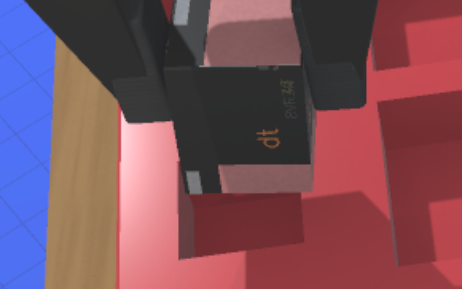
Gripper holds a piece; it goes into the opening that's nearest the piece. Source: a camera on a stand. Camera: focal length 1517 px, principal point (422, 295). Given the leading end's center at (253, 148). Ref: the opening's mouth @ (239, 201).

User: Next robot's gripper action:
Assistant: Swing the piece's top 6.2° to the left and 3.5° nearer to the camera, pivoting on its leading end. Turn it 5.0° anticlockwise, as seen from its top. Move the piece 4.9 mm to the left. Then push it straight in.
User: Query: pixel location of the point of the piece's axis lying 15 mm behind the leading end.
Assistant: (244, 83)
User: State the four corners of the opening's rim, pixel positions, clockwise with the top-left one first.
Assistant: (177, 161), (297, 145), (304, 242), (178, 259)
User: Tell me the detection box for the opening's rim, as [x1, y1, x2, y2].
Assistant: [177, 145, 304, 259]
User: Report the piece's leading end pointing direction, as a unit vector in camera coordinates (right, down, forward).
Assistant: [0.00, 0.63, 0.78]
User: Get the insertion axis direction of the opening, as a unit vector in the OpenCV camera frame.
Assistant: [0.09, 0.55, 0.83]
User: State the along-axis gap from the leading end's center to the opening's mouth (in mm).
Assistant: 12.8
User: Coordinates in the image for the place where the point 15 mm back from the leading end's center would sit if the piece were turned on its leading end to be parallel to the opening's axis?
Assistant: (236, 89)
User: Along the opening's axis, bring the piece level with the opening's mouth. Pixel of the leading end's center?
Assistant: (266, 194)
